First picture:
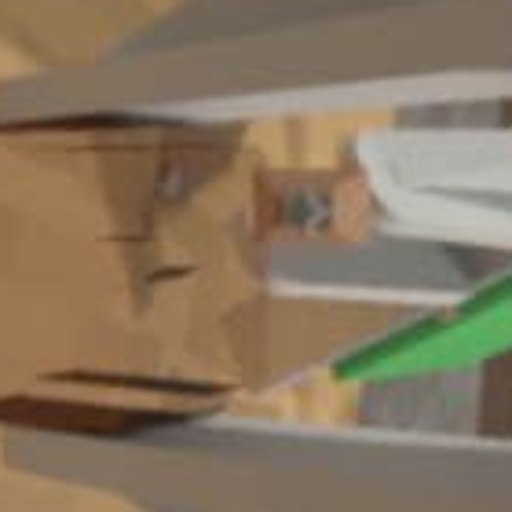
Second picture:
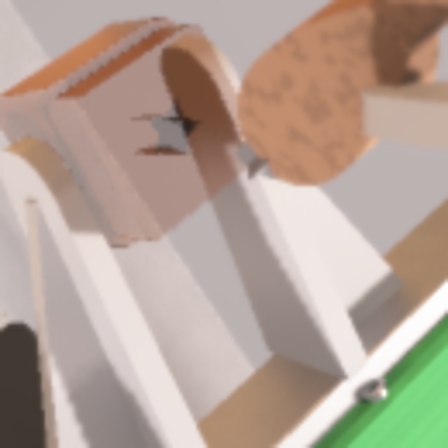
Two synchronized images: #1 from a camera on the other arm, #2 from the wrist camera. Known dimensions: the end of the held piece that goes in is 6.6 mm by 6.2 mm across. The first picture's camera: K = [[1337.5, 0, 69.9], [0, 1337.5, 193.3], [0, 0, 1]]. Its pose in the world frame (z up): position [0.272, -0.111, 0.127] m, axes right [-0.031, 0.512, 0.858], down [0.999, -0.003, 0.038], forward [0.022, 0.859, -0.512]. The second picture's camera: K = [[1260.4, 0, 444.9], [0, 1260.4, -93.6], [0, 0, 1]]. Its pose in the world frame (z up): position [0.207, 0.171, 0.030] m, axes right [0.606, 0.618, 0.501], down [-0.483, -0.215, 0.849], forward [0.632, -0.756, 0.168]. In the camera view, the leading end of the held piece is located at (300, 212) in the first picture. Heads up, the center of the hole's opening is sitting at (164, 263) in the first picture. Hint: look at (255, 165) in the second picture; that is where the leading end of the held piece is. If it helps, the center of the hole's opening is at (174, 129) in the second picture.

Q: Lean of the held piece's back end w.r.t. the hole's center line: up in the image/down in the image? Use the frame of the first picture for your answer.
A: up
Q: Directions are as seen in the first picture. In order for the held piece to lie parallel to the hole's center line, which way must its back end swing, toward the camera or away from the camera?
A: toward
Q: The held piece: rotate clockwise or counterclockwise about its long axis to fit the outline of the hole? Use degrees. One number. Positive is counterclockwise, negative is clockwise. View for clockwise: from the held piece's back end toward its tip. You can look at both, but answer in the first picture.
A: -1
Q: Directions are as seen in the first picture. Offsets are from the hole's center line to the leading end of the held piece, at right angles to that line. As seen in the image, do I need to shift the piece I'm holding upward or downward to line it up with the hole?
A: downward
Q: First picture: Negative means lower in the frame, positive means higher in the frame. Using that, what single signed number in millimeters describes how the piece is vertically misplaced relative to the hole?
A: +5 mm
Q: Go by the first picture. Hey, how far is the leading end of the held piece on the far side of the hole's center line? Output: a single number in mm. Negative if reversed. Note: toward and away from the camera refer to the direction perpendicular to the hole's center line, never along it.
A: -2
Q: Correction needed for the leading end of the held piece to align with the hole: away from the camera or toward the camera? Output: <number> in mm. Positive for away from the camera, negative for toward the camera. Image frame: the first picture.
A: 2
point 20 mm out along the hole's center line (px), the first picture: (262, 255)
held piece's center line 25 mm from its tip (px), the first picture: (310, 206)
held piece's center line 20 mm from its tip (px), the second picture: (310, 110)
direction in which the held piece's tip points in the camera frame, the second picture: [-0.43, 0.47, 0.78]
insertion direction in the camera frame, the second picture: [-0.66, 0.13, 0.74]
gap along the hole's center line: 25 mm
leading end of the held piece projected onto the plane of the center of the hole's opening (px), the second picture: (155, 161)
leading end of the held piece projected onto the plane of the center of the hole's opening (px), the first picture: (183, 215)
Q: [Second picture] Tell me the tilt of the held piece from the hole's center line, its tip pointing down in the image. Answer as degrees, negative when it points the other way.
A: 19
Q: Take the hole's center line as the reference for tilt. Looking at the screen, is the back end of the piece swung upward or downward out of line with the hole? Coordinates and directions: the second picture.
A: upward
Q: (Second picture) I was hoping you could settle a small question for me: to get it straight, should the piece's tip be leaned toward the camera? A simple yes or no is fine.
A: Yes
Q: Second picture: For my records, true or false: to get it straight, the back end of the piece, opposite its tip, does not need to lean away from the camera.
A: False
